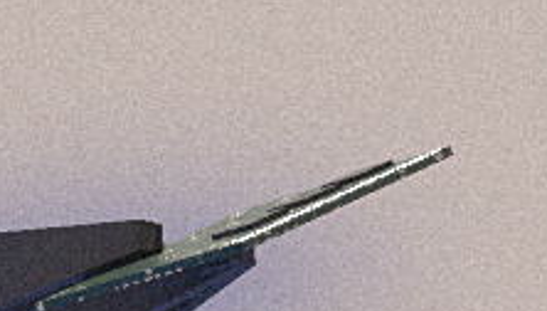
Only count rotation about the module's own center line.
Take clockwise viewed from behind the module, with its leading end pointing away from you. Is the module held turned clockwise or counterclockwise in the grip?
Clockwise
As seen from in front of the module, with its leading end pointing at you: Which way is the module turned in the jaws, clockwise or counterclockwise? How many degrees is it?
Counterclockwise, 23°
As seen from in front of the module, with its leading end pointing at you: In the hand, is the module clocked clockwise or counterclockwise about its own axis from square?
Counterclockwise
